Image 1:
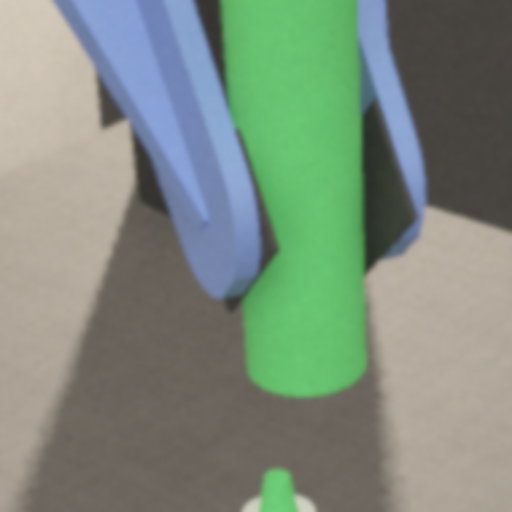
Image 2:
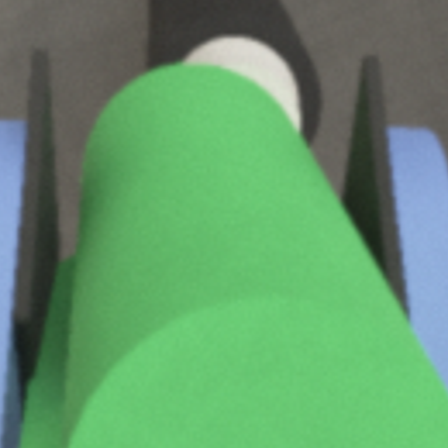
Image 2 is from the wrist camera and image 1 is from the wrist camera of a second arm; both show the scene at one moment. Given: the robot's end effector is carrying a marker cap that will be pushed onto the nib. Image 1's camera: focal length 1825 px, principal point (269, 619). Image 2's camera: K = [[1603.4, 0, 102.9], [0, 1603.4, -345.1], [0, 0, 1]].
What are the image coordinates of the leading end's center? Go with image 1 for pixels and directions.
(306, 365)
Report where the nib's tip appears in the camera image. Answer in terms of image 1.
(277, 476)
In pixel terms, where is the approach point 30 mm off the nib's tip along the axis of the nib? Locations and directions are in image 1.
(267, 262)
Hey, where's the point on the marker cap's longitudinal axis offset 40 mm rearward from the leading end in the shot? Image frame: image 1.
(292, 51)
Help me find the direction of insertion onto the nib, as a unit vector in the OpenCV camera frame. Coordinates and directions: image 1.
[0.04, 0.80, 0.60]
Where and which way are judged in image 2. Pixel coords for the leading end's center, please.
(194, 176)
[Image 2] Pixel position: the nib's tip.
(242, 142)
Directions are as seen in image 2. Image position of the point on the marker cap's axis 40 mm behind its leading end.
(246, 404)
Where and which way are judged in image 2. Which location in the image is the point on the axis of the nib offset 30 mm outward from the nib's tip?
(271, 270)
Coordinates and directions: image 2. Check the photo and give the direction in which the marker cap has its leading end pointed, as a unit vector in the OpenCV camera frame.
[0.00, 0.09, 1.00]
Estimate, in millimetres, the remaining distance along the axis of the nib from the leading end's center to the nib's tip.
16 mm
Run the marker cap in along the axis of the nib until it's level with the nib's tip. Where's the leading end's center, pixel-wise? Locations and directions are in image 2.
(189, 121)
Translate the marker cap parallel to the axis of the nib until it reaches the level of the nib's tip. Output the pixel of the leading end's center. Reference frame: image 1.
(310, 474)
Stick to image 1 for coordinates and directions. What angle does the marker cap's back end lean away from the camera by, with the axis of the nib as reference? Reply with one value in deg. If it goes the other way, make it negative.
-2
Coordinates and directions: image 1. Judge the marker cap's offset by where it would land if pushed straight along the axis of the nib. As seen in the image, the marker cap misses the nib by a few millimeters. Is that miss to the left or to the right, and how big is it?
To the right, 4 mm
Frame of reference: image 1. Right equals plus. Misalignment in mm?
4 mm
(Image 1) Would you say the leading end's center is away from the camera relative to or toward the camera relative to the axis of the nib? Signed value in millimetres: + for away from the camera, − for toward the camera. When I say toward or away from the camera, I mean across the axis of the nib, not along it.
0
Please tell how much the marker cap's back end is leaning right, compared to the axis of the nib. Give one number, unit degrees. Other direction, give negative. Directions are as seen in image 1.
-1
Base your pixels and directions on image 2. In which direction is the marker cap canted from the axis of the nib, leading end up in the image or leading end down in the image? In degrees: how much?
Down, 2°
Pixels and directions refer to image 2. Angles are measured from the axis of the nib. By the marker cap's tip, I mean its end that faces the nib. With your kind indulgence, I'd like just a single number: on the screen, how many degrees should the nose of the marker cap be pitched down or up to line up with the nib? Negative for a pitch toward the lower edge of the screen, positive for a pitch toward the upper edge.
+2°
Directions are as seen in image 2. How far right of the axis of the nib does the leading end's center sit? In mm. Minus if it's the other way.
-4
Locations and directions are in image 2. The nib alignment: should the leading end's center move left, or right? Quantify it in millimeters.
Right, 4 mm
